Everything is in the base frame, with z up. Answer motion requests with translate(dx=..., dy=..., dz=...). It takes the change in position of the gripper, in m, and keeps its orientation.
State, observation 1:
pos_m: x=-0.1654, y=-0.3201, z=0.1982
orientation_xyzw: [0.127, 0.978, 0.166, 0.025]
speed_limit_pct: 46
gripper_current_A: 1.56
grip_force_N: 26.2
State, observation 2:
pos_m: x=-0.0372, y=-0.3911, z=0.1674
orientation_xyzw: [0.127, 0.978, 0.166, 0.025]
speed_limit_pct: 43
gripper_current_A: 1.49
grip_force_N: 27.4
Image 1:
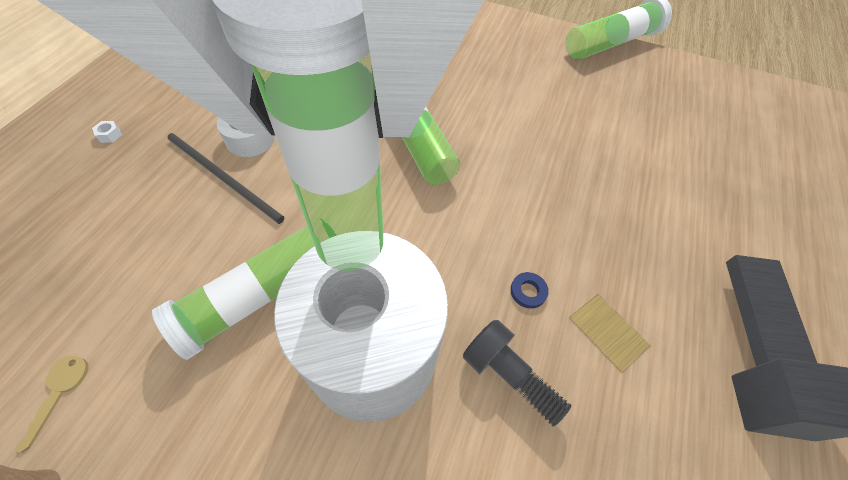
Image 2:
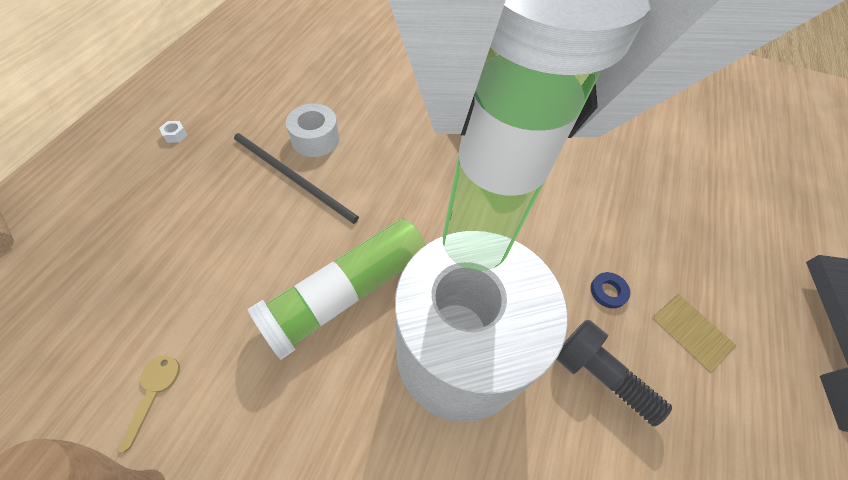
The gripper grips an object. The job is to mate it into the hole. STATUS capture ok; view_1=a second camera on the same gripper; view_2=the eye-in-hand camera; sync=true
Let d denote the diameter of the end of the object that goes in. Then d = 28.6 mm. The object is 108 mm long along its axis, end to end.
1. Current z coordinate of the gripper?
0.1674 m
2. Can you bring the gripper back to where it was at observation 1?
translate(dx=-0.1282, dy=0.0710, dz=0.0308)
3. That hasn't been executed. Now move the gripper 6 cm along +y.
translate(dx=0.0000, dy=0.0600, dz=0.0000)
